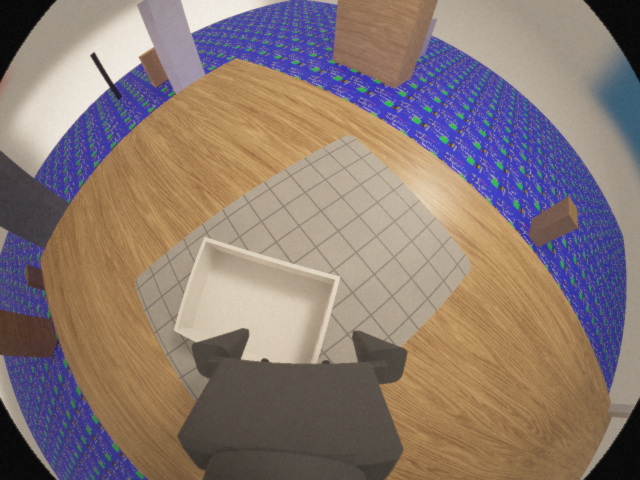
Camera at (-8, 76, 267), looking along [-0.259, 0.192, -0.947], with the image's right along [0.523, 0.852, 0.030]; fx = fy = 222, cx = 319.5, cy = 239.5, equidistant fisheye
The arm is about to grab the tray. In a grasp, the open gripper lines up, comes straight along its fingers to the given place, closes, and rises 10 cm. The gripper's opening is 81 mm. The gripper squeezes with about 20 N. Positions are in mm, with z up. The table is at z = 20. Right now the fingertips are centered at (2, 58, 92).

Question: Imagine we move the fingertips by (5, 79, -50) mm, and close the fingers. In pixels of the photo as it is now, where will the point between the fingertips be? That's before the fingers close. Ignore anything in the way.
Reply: (371, 293)

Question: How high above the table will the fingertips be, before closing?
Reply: 21 mm

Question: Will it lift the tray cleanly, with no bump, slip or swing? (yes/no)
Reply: no
